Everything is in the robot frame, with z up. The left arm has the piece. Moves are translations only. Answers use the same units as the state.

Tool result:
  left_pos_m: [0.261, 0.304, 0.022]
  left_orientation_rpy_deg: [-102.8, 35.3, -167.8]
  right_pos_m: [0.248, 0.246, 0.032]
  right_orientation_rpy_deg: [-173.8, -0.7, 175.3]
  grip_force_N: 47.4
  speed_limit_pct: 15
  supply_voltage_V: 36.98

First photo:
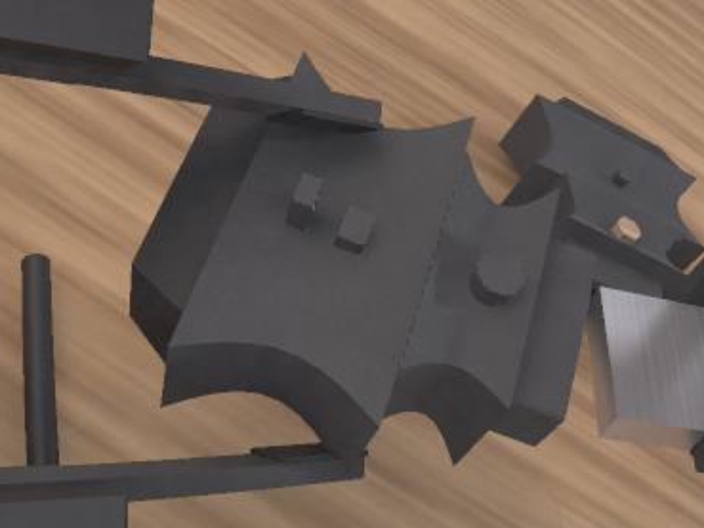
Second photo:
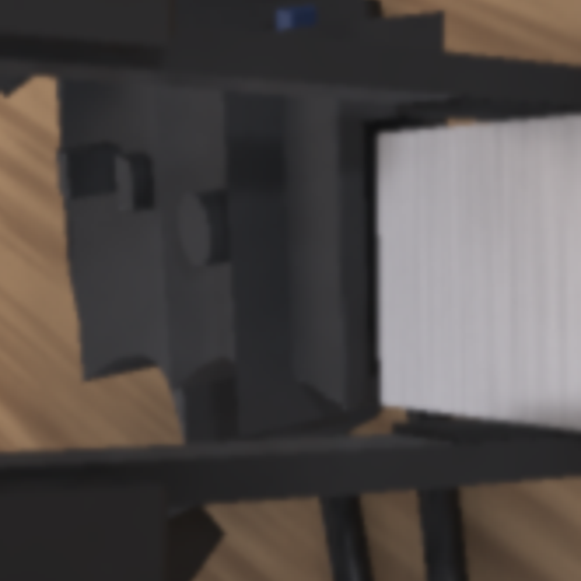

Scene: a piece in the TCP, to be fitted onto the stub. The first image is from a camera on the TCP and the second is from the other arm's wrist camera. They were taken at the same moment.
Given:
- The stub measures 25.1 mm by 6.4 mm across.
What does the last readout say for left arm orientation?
[-102.8, 35.3, -167.8]
